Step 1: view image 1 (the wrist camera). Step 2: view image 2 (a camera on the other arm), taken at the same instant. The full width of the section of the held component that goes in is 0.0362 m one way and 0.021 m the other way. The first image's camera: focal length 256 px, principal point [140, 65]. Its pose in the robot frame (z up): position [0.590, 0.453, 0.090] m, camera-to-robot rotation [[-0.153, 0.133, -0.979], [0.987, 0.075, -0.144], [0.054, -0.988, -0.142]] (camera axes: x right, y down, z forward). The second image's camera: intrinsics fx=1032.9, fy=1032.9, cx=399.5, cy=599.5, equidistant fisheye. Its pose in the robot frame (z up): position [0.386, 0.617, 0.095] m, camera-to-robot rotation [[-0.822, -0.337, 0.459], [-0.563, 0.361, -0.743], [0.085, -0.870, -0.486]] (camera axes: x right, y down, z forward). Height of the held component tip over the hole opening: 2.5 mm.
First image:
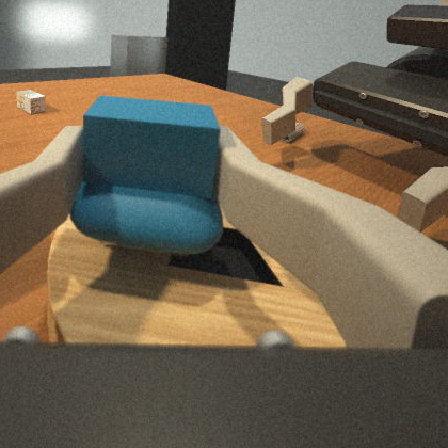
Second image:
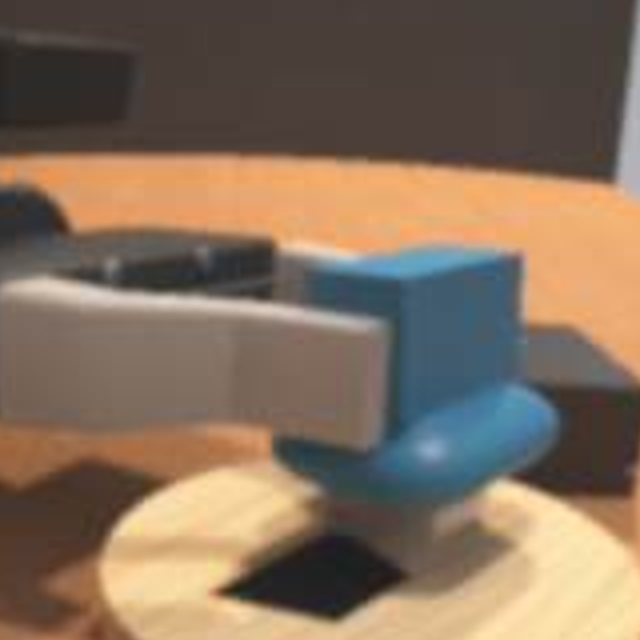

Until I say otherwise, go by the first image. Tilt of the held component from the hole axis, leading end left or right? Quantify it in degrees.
Left, 1 degree
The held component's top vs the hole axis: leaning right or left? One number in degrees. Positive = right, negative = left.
1
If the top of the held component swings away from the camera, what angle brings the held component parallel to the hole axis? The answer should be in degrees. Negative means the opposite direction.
5
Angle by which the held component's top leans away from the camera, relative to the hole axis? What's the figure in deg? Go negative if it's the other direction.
-5
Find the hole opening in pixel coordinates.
[219, 247]
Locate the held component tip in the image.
[145, 229]
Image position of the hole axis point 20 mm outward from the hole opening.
[223, 204]
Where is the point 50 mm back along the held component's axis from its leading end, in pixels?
[151, 123]
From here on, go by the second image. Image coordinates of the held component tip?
[417, 517]
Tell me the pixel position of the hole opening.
[325, 577]
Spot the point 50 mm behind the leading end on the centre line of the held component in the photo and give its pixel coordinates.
[421, 285]
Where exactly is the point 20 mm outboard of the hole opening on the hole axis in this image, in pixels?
[330, 482]
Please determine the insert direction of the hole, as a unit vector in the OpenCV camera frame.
[-0.08, 0.87, 0.49]
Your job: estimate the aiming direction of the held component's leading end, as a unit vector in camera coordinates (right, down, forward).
[-0.01, 0.89, 0.45]
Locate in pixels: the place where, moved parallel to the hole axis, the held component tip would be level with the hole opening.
[416, 528]
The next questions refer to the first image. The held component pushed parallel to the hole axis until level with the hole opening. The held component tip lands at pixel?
[144, 234]
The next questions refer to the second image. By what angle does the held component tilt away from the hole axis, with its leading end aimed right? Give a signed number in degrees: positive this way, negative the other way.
4
